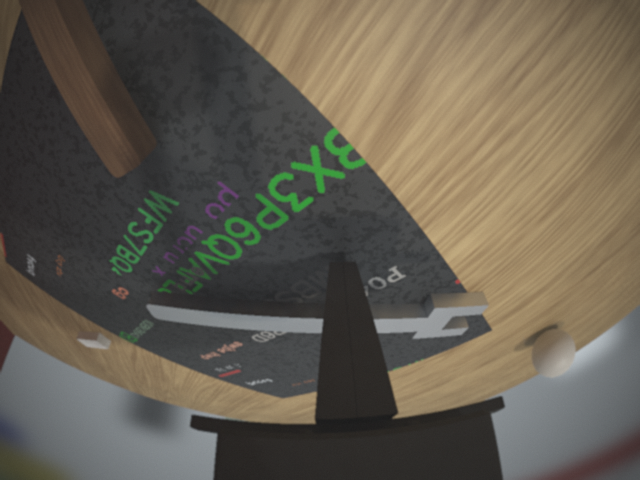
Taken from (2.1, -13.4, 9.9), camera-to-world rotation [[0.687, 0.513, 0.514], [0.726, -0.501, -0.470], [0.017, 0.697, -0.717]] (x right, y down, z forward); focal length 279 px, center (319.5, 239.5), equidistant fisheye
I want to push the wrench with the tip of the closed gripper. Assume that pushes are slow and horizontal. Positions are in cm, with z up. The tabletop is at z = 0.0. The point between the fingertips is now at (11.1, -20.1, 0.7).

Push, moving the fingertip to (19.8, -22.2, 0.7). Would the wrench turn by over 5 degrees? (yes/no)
yes

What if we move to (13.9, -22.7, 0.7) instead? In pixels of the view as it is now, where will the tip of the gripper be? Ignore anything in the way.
(338, 309)

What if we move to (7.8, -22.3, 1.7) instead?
(263, 274)

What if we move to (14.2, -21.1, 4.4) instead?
(368, 356)
